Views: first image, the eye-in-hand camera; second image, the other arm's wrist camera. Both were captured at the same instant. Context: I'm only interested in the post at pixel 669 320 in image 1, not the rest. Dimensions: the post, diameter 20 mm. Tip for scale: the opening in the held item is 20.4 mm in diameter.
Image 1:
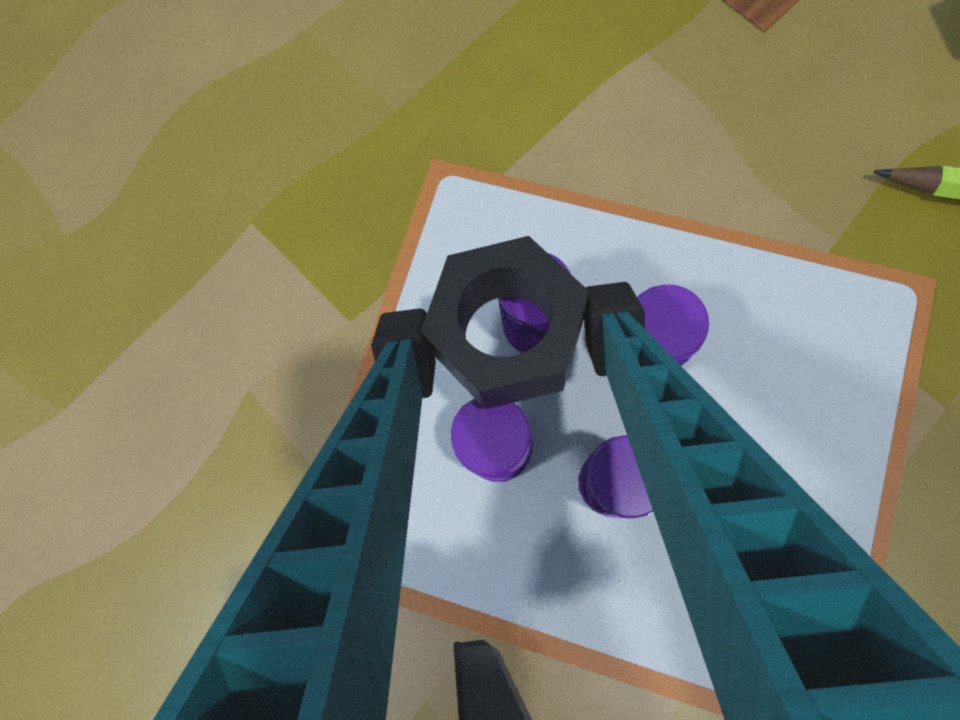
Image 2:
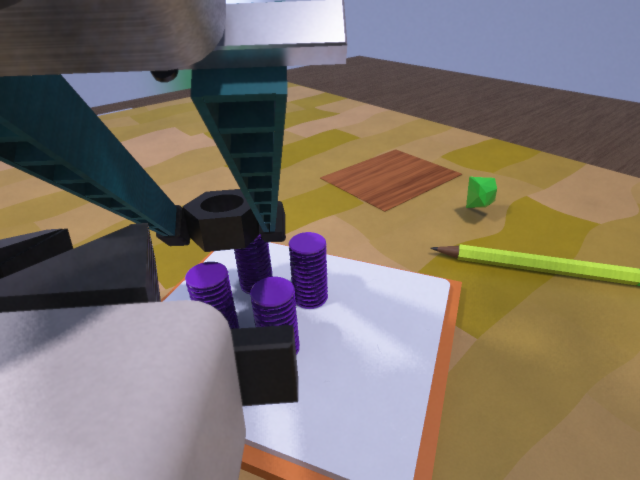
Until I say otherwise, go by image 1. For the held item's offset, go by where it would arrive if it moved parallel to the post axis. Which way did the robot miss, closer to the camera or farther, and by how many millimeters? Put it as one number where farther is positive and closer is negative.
-17 mm

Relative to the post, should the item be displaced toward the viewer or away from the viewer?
Away from the viewer

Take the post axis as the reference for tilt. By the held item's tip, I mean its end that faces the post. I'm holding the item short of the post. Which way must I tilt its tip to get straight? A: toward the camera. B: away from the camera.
B

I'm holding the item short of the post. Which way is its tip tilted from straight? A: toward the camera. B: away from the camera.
A

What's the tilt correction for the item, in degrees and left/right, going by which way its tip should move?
2° left

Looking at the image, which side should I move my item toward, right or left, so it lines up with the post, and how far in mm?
Right, 36 mm
